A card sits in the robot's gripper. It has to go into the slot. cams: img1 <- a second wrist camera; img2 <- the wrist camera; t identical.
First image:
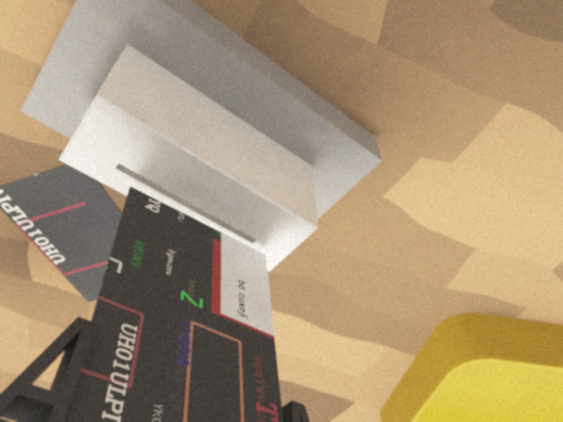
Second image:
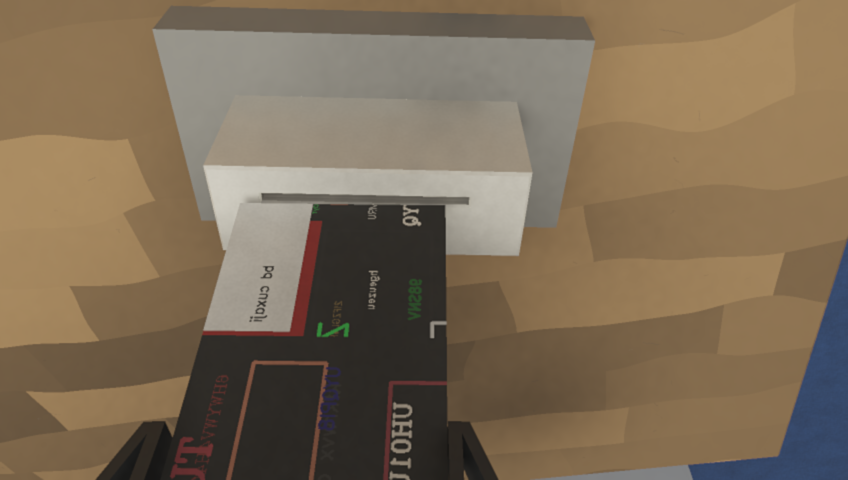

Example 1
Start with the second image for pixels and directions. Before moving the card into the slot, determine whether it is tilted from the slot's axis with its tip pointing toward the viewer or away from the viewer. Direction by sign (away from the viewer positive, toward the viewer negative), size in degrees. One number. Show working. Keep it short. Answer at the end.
Tip at (342, 204)
50 mm back along its center line: (319, 373)
If it were straight, that would be at (319, 354)
The difference has a component of 20.9 px away from the viewer
At about 3.01 px/mm, that's 20.9 / 3.01 = 6.9 mm
Its back end leans asin(6.9 / 50) = 8° that way, so its tip points toward the viewer
Answer: -8
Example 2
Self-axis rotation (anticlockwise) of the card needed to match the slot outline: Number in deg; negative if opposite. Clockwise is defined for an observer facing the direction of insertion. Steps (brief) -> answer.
Across its tip, its midline runs from (245, 203) to (440, 205)
Matched to the slot, that would run from (245, 201) to (440, 207)
So it's rolled about 2° anticlockwise
Answer: -2
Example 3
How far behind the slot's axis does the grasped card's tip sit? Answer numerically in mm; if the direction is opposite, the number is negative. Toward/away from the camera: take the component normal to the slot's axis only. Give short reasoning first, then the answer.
The second image: tip at (342, 204), slot at (365, 200)
The first image: tip at (201, 222), slot at (190, 207)
Let g be the gap along the axis, d the offset away from the second image's camera, and s the offset to the right in the second image
s ≈ -5.8 mm
In the second image it looks 1.9 mm out along the axis: 0.61 g + 0.79 d + 0.02 s = 1.9
In the first image it looks 4.5 mm out along the axis: 0.65 g - 0.65 d - 0.39 s = 4.5
Solving: g = 3.4 mm, d = -0.1 mm
Answer: -0.1
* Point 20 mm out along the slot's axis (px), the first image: (181, 247)
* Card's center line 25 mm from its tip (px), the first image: (198, 269)
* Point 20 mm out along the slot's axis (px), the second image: (359, 249)
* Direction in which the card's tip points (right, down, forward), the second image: [0.02, -0.75, 0.66]
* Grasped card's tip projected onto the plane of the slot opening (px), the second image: (344, 197)
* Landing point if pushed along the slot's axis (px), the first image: (202, 216)
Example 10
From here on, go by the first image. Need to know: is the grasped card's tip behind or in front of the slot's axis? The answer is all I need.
Behind
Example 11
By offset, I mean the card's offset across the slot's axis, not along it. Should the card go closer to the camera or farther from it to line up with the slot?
Closer
